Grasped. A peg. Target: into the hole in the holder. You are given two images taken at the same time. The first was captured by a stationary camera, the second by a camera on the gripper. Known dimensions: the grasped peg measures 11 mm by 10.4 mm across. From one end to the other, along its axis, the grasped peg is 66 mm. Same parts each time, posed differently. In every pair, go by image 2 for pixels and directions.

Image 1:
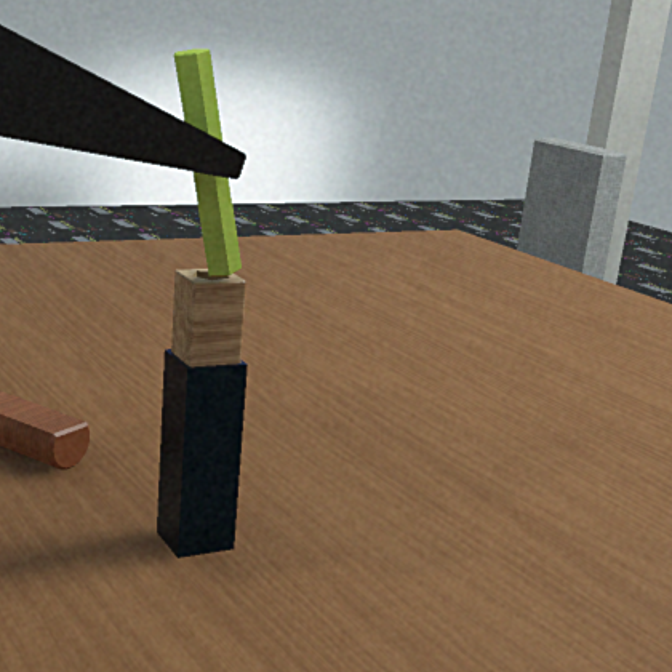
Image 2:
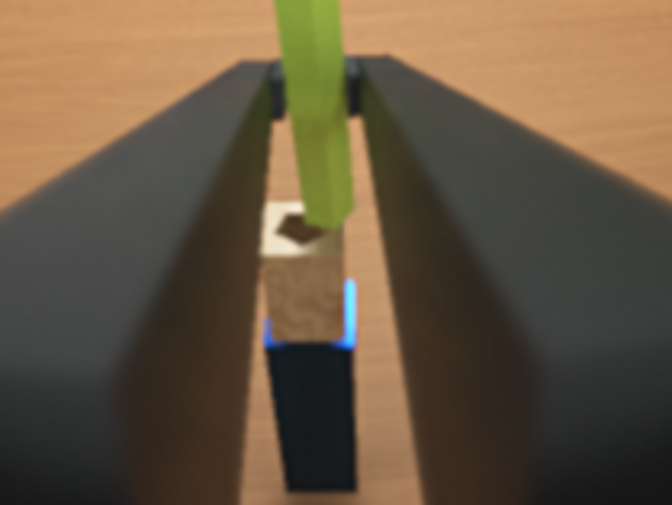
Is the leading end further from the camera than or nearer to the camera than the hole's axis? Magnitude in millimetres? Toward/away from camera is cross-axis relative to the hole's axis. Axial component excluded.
1.6 mm further

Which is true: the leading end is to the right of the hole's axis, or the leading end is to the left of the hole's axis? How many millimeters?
5.7 mm right

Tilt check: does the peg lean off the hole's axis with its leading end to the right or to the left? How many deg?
1.9° right

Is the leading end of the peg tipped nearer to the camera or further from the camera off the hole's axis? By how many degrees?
12.4° further

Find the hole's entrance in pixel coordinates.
(302, 226)

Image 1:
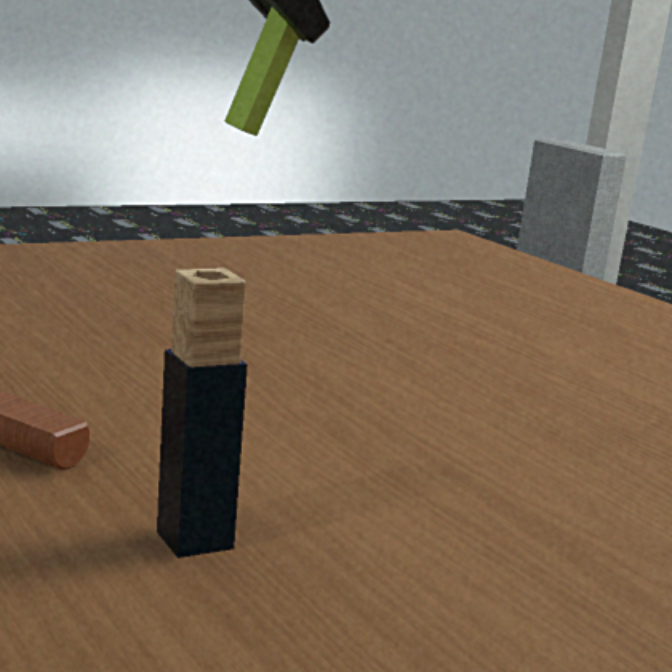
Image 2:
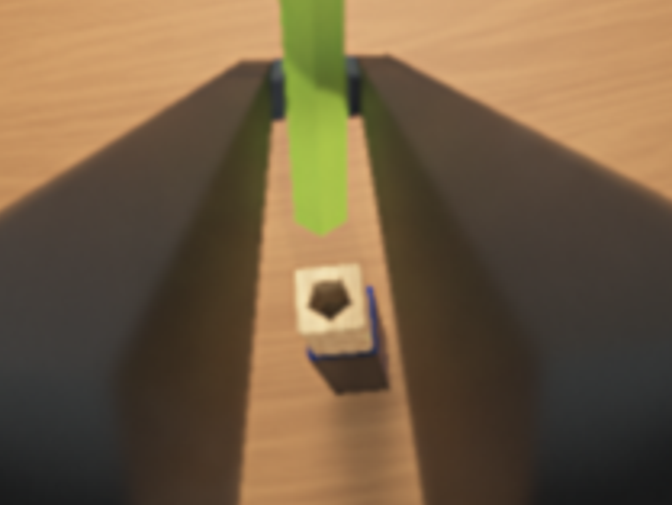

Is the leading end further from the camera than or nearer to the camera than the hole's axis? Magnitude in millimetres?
3.3 mm further

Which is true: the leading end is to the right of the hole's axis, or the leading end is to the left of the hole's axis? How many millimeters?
5.7 mm right

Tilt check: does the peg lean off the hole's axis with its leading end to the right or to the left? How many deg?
12.2° left

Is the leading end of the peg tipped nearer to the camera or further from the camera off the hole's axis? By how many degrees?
15.5° nearer

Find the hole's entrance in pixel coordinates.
(329, 298)
